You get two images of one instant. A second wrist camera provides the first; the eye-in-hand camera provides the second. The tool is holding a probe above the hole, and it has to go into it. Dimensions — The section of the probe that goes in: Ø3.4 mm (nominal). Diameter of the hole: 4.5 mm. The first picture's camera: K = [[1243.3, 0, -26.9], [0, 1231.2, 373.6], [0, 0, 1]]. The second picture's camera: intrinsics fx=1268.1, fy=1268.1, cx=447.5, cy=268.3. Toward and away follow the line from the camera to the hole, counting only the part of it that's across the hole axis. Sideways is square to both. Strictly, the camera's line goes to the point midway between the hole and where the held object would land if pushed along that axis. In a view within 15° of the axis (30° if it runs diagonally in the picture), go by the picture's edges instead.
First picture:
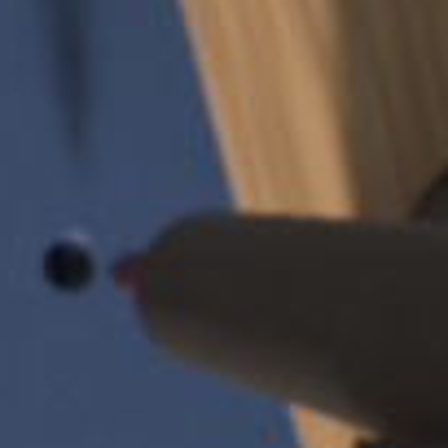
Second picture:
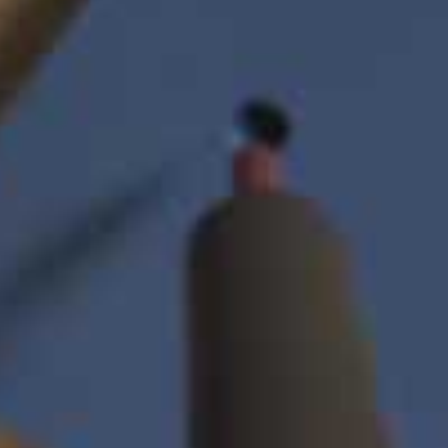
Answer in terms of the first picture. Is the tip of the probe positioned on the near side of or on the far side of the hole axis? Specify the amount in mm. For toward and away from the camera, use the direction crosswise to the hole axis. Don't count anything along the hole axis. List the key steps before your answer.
The first picture: leading end at (109, 267), hole at (70, 263)
The second picture: leading end at (249, 138), hole at (260, 129)
Let g be the gap along the axis, d the offset away from the first picture's camera, and s the offset downward in the first picture
s ≈ 1.0 mm
In the first picture it looks 3.0 mm out along the axis: 0.41 g + 0.91 d - 0.01 s = 3.0
In the second picture it looks 0.9 mm out along the axis: 0.43 g - 0.38 d - 0.82 s = 0.9
Solving: g = 5.0 mm, d = 1.1 mm
So: far side, 1.1 mm
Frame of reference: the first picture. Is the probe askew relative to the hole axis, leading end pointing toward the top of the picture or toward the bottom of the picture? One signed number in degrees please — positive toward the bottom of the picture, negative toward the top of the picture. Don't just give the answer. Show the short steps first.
Leading end at (109, 267)
30 mm back along its center line: (288, 306)
If it were straight, that would be at (341, 224)
The difference has a component of 69.1 px toward the bottom of the picture
At about 17.56 px/mm, that's 69.1 / 17.56 = 3.9 mm
Its back end leans asin(3.9 / 30) = 7° that way, so its leading end points toward the top of the picture
So: -7
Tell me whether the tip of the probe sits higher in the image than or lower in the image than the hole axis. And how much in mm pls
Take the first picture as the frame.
lower, 1.0 mm
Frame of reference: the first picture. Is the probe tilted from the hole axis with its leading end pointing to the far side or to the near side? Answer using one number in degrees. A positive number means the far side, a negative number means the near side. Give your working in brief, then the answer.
Leading end at (109, 267)
30 mm back along its center line: (288, 306)
If it were straight, that would be at (341, 224)
The difference has a component of 60.7 px to the near side
At about 15.09 px/mm, that's 60.7 / 15.09 = 4.0 mm
Its back end leans asin(4.0 / 30) = 8° that way, so its leading end points to the far side
So: 8
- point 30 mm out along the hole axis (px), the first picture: (273, 221)
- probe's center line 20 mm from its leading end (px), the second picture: (265, 266)
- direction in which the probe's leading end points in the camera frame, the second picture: [-0.18, -0.50, 0.85]
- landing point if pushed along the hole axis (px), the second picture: (258, 113)
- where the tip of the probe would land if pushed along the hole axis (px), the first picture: (83, 272)
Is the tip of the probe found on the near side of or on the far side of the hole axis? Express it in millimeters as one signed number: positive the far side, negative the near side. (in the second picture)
-1.3
